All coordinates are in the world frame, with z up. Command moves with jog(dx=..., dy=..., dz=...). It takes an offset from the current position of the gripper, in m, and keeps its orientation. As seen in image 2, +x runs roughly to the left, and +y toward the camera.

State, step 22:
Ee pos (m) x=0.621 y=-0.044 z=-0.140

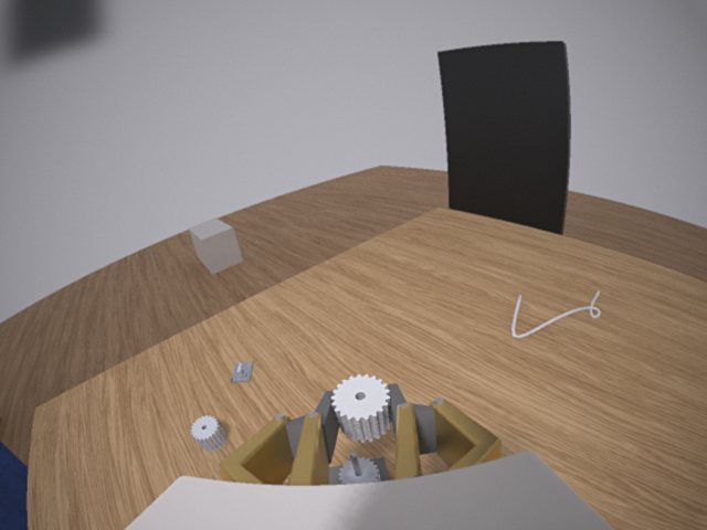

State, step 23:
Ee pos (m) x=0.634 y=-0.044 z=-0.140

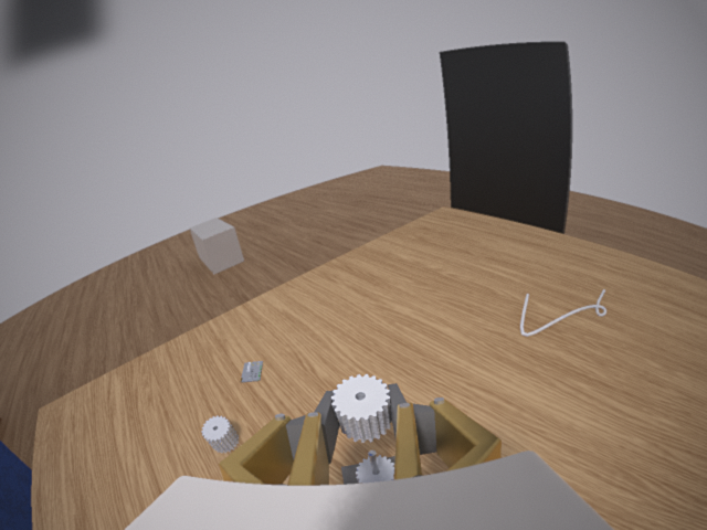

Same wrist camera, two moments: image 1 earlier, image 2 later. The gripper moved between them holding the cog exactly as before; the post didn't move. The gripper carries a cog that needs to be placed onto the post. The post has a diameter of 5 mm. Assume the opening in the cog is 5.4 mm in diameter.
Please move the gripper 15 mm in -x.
jog(dx=-0.015, dy=0.000, dz=0.000)
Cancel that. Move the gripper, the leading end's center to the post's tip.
jog(dx=0.000, dy=0.001, dz=-0.039)
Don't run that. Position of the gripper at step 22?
x=0.621 y=-0.044 z=-0.140
